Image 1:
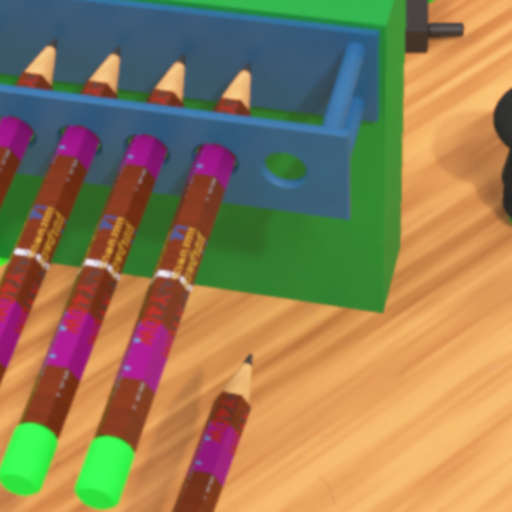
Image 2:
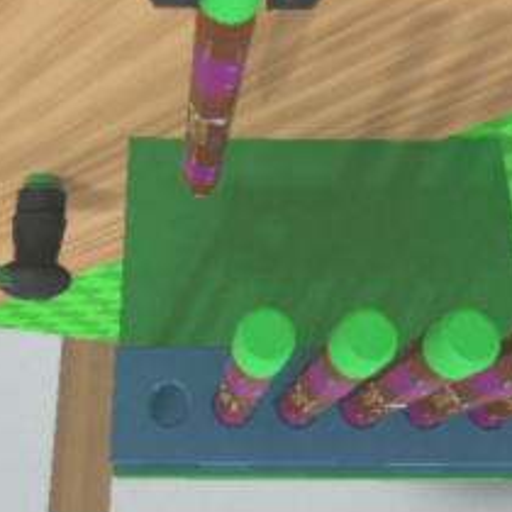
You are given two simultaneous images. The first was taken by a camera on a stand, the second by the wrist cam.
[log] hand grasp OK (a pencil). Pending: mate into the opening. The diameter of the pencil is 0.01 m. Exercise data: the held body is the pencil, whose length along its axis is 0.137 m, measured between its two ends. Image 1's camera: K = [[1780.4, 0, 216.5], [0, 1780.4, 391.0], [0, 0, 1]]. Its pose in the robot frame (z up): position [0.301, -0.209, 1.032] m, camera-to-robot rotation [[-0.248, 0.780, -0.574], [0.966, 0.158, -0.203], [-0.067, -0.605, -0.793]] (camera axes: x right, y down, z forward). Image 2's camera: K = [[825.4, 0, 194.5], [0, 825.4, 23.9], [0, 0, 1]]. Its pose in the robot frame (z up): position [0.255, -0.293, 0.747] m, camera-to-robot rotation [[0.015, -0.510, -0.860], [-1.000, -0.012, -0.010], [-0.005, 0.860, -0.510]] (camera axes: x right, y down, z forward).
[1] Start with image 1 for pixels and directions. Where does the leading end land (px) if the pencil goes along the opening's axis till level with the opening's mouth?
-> [265, 307]

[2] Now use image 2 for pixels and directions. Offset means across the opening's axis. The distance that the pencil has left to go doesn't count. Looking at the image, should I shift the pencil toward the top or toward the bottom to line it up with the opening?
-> Shift it toward the bottom of the image.

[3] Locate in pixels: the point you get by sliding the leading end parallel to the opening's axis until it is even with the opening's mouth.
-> [196, 213]

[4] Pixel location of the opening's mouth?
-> [169, 403]

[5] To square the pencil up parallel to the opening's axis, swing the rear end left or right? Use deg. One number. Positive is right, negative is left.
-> -1

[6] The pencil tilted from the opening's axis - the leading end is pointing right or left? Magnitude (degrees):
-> 1° left

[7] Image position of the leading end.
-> [197, 195]

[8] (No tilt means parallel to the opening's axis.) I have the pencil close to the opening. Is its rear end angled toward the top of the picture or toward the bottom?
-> Bottom

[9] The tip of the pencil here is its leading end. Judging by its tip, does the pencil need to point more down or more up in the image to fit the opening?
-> down

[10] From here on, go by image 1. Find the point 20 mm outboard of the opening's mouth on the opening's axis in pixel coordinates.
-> [265, 230]

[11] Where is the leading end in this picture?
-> [250, 355]

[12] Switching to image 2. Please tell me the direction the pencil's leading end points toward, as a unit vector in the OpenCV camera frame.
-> [-0.04, 0.44, 0.90]

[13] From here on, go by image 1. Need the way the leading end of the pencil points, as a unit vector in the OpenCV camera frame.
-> [0.28, -0.72, 0.63]

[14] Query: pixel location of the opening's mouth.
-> [284, 170]

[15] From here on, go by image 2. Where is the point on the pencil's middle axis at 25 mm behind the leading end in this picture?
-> [201, 171]

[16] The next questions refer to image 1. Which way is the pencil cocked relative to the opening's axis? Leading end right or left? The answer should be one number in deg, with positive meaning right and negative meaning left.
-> +2

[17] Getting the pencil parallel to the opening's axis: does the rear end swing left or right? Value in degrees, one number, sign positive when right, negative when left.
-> +2
